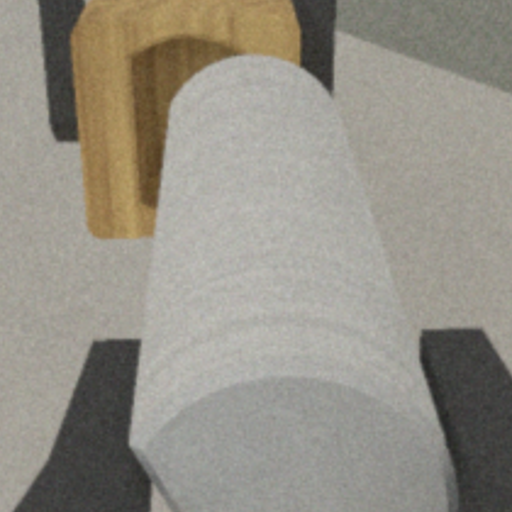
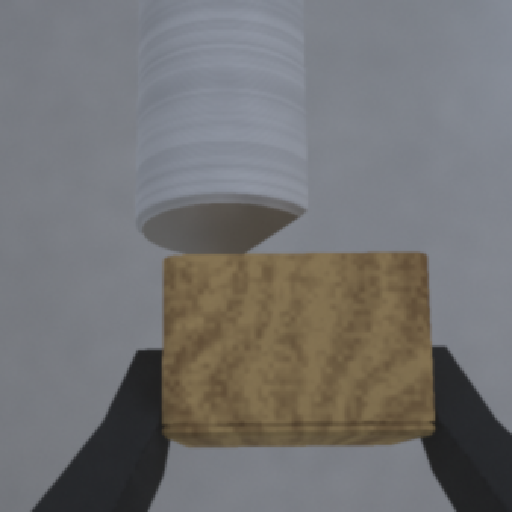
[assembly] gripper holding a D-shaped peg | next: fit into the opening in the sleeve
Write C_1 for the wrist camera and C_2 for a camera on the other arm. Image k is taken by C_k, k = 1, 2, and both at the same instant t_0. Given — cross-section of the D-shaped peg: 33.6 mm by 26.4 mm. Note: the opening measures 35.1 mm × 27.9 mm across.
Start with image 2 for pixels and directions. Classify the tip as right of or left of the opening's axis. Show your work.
Tip at (226, 233), opening at (290, 286)
Gap along the axis ≈ 10.3 mm
Pushed straight in, it lands at (227, 287)
Its miss has a component of 63.7 px left
Scale that way ≈ 5.46 px/mm
Offset = 63.7 / 5.46 = 11.7 mm
=> Left
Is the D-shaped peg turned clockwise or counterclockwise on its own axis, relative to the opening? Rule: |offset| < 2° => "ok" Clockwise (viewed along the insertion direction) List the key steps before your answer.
Across its tip, its midline runs from (165, 224) to (284, 241)
Matched to the opening, that would run from (162, 233) to (291, 232)
So it's rolled about 25° counterclockwise
=> Counterclockwise
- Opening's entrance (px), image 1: (189, 131)
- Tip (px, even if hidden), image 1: (252, 145)
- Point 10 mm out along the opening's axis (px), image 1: (188, 146)
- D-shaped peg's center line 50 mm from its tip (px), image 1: (260, 243)
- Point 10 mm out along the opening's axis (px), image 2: (289, 233)
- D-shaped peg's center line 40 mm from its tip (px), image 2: (226, 34)
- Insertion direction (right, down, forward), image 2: [0.01, 0.99, -0.14]
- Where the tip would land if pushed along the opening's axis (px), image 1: (250, 130)
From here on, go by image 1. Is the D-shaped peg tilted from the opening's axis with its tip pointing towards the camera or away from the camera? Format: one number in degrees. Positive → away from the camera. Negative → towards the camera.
-1
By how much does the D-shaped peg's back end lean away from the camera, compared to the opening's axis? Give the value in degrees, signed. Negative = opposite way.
+1
